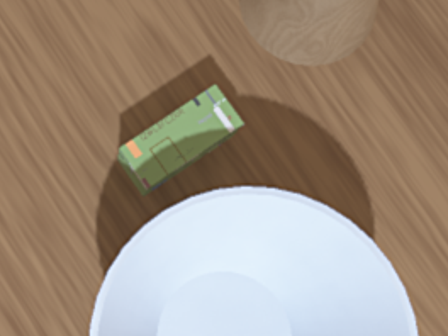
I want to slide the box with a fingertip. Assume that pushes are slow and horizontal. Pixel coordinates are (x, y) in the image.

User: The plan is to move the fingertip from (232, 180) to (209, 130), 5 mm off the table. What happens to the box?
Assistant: It slides, and turns counterclockwise by about 20° (seen from above).
